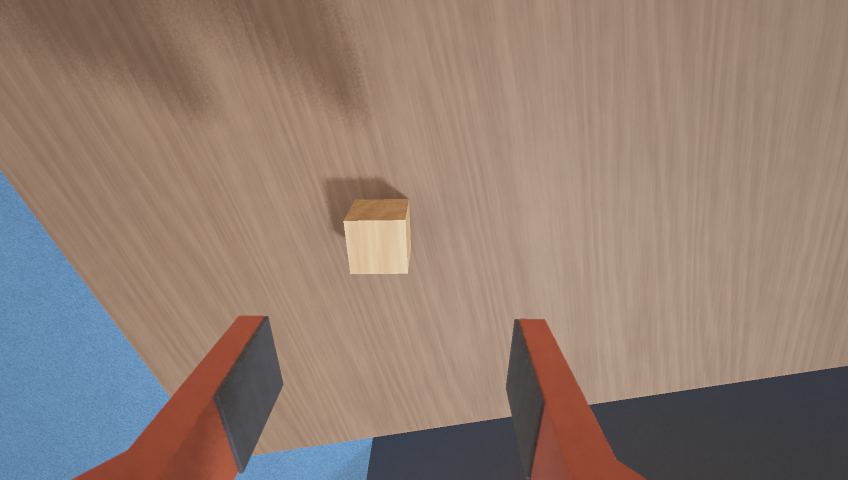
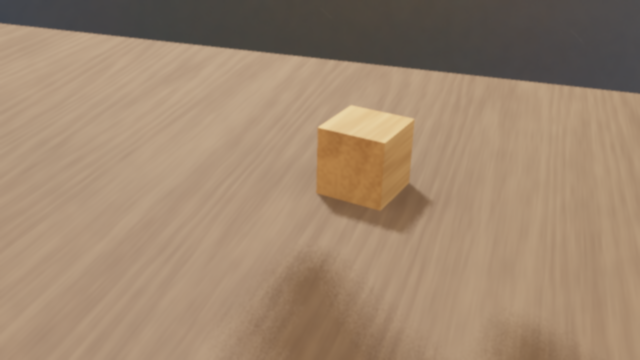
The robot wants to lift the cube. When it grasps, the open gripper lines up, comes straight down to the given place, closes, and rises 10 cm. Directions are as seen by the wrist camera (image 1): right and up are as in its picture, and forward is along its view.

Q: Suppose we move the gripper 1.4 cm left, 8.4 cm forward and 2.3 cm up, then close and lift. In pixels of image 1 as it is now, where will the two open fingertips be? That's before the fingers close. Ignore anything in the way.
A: [314, 253] and [440, 254]

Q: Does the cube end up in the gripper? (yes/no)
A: no
